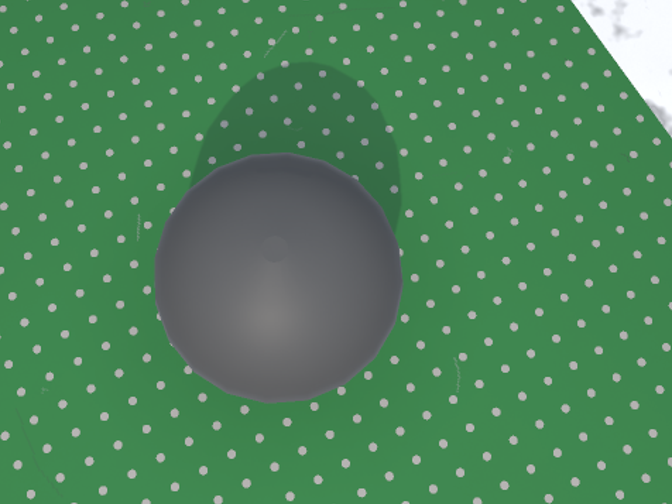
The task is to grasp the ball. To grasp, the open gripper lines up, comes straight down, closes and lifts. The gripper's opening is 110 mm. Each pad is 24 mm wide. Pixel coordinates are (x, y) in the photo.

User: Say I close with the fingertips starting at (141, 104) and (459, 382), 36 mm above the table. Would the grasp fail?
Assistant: No.
